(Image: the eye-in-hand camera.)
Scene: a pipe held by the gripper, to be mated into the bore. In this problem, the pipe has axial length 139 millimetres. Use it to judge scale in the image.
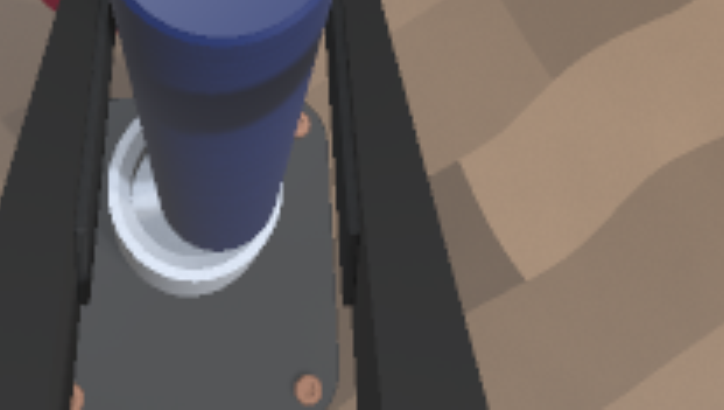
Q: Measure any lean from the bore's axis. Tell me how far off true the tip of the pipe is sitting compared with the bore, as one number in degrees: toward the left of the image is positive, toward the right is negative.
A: -2°
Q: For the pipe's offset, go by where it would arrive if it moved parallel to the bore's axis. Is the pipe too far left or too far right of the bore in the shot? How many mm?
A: Right, 3.4 mm
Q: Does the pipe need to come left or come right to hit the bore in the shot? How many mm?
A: Left, 3.4 mm
